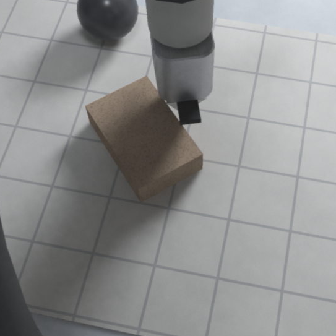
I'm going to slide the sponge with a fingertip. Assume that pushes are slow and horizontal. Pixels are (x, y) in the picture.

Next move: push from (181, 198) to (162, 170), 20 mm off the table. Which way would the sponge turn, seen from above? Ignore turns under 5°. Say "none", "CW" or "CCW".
none

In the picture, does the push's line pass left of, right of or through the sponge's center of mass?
Through it

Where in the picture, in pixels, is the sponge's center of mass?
(143, 137)

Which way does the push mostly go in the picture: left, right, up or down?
up
